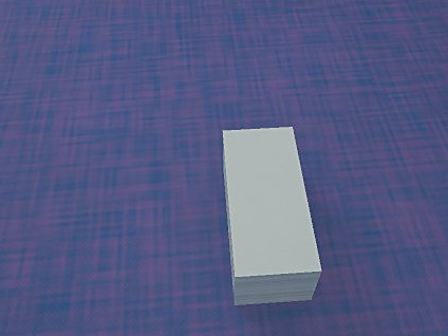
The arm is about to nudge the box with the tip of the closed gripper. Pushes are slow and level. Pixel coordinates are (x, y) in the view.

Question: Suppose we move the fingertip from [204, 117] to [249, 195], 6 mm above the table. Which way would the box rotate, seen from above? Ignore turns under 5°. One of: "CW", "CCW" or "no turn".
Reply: no turn
